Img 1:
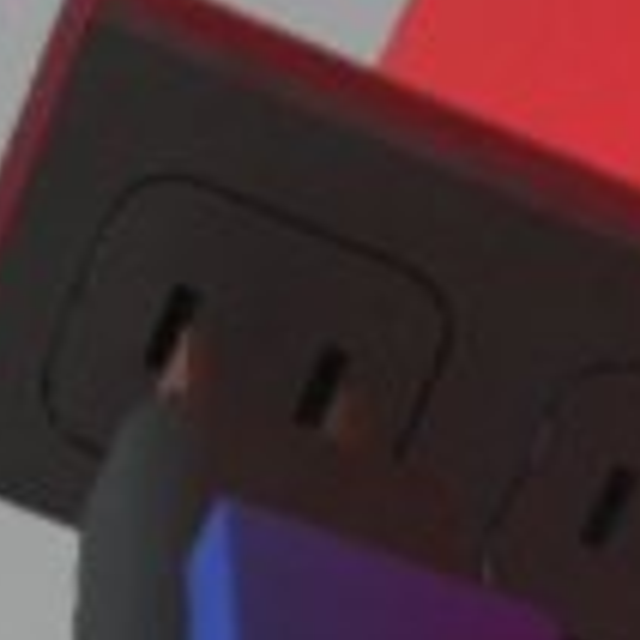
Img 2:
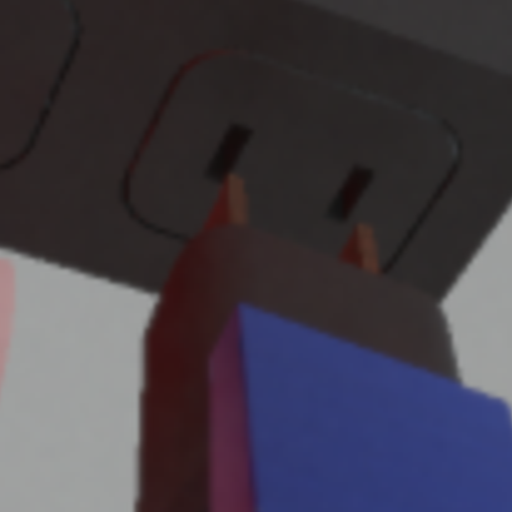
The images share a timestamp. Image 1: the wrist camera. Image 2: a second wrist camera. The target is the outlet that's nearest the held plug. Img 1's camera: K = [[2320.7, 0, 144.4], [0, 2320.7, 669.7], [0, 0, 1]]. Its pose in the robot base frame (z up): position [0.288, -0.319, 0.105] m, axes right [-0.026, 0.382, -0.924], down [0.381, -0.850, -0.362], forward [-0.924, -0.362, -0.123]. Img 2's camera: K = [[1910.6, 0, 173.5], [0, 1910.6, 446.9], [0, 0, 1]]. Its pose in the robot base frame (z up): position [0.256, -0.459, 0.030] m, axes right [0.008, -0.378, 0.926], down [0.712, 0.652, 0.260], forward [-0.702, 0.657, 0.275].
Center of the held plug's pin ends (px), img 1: (256, 394)
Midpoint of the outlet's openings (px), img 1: (246, 359)
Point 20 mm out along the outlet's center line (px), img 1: (255, 421)
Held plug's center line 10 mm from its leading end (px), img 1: (261, 458)
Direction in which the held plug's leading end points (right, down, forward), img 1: [0.01, -0.56, 0.83]
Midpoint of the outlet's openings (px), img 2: (289, 174)
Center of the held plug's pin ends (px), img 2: (286, 228)
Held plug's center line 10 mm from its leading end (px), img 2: (291, 281)
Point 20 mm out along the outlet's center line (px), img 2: (296, 321)
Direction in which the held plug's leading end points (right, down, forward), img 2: [0.01, -0.56, 0.83]
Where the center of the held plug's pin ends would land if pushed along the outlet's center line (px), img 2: (283, 168)
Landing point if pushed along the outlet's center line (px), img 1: (253, 369)
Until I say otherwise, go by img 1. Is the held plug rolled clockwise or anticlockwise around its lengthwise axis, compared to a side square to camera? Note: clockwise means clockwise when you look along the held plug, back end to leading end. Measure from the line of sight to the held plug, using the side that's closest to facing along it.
Clockwise
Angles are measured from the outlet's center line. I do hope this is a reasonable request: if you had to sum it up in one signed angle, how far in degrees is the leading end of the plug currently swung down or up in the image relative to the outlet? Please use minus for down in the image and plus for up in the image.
+14°
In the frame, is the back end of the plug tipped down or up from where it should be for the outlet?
down
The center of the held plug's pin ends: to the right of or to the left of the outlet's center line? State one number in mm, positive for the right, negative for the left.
1
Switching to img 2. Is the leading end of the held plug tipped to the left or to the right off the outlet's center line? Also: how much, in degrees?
1° left
